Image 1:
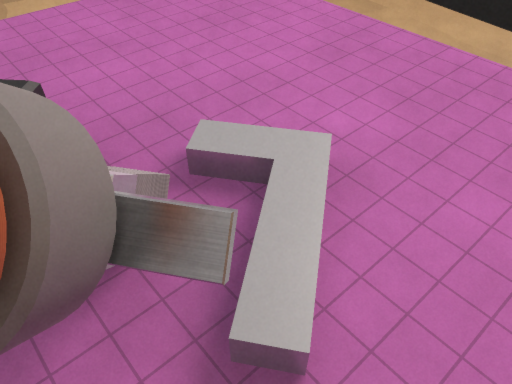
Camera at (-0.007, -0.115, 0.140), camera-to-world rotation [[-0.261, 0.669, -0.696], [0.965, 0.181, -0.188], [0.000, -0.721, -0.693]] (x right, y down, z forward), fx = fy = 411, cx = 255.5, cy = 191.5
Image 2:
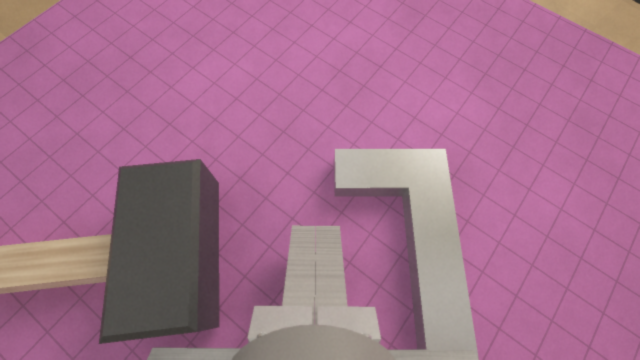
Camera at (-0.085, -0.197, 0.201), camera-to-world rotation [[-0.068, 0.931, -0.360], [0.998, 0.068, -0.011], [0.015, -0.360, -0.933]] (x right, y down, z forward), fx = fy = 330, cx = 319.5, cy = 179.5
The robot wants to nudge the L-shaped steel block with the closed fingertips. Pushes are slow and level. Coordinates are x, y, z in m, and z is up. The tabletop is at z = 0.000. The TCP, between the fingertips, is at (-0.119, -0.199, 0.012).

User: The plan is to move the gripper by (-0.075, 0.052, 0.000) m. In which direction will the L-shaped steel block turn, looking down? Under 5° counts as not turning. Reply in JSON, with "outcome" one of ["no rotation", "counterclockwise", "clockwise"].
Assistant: {"outcome": "clockwise"}

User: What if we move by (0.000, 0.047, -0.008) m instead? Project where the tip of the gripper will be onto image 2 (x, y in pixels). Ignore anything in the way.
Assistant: (394, 250)

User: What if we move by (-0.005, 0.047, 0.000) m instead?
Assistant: (397, 239)

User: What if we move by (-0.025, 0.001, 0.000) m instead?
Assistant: (320, 200)
